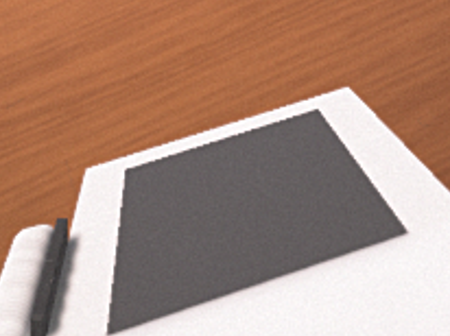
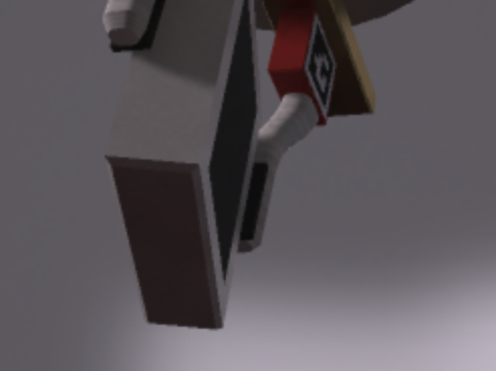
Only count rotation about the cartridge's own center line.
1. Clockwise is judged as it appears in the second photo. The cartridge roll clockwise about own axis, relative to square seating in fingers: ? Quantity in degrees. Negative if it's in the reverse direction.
15
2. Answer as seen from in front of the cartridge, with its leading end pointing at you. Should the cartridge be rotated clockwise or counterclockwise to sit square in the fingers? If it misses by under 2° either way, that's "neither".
counterclockwise
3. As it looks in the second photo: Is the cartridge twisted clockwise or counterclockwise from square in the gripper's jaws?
clockwise
